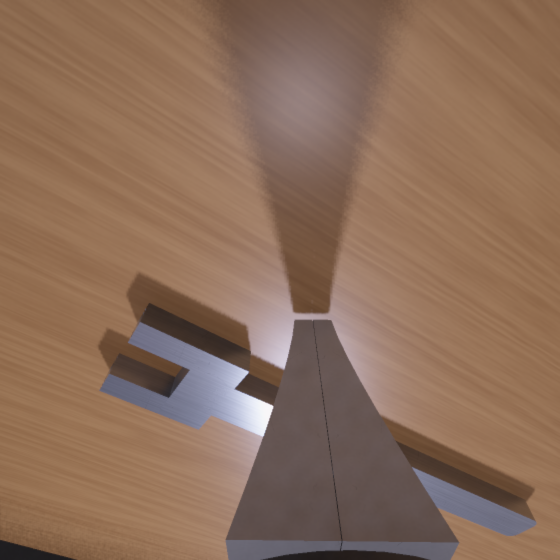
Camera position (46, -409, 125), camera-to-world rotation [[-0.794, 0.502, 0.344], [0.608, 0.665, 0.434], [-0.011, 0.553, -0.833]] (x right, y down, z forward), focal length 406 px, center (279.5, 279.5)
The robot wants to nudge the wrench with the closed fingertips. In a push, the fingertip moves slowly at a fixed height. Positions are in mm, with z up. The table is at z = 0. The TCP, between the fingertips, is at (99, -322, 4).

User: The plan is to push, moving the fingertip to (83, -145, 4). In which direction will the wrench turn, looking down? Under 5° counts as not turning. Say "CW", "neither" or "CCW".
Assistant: neither

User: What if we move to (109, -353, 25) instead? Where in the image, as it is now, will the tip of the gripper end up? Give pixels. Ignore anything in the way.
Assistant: (233, 320)
